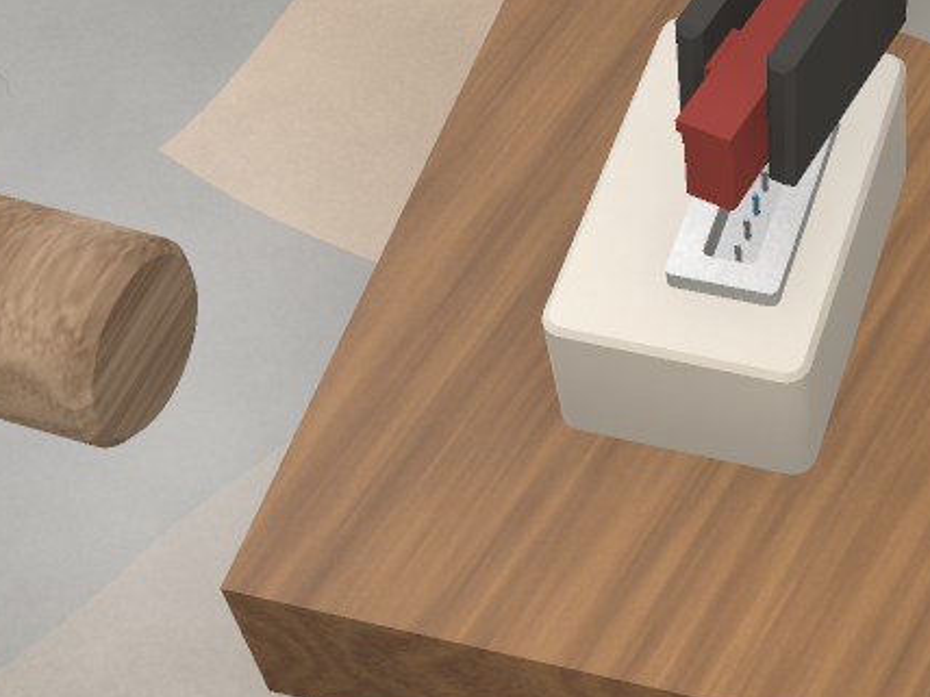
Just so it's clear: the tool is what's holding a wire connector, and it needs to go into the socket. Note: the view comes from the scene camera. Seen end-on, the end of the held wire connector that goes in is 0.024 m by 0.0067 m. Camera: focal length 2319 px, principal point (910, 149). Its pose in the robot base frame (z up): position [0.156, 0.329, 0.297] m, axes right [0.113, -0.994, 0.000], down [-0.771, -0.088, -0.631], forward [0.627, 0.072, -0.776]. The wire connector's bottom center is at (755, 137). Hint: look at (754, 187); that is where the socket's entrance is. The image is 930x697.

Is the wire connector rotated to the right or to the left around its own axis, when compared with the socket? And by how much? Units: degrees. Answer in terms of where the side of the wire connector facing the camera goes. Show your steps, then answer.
Across its bottom, its midline runs from (731, 128) to (779, 146)
Matched to the socket, that would run from (729, 131) to (781, 142)
So it's rolled about 12° to the left
Answer: Left, 12°
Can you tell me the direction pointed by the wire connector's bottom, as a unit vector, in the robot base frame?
[-0.03, 0.03, -1.00]
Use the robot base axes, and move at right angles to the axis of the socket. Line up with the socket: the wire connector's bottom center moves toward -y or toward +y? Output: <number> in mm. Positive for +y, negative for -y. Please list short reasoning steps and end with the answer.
Move to the right ≈ -0.7 mm, along [0.22, -0.98, 0.00]
Move away from the viewer ≈ 8.1 mm, along [0.98, 0.22, 0.00]
y: -0.7 × -0.98 + 8.1 × 0.22 = 2.5 mm
Answer: 2.5
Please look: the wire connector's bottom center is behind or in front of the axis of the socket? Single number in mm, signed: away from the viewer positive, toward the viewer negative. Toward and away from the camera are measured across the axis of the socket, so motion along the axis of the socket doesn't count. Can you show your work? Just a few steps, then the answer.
Bottom at (755, 137), socket at (754, 187)
Gap along the axis ≈ 20.2 mm
Pushed straight in, it lands at (763, 235)
Its miss has a component of 48.6 px toward the viewer
Scale that way ≈ 6.01 px/mm
Offset = 48.6 / 6.01 = 8.1 mm
Answer: -8.1
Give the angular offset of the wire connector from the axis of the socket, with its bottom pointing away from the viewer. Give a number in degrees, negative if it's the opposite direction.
-1
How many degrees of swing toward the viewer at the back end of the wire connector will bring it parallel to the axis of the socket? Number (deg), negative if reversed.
1
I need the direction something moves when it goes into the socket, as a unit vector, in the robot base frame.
[0.00, 0.00, -1.00]
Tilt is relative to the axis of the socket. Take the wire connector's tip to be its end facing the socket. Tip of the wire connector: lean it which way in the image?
Right
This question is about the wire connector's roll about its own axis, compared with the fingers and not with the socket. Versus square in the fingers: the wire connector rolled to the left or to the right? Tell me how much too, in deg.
0°
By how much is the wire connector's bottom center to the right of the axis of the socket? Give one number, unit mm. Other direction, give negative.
0.7
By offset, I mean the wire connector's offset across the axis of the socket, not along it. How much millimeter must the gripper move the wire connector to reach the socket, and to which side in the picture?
0.7 mm to the left
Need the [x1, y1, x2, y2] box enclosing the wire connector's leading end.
[684, 64, 823, 214]
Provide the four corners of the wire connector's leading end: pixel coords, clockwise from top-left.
(776, 64), (823, 82), (733, 214), (684, 194)
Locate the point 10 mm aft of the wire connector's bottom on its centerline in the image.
(754, 83)
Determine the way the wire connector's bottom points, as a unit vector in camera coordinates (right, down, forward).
[-0.04, 0.65, 0.76]
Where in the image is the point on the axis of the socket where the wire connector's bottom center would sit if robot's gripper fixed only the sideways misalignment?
(746, 88)
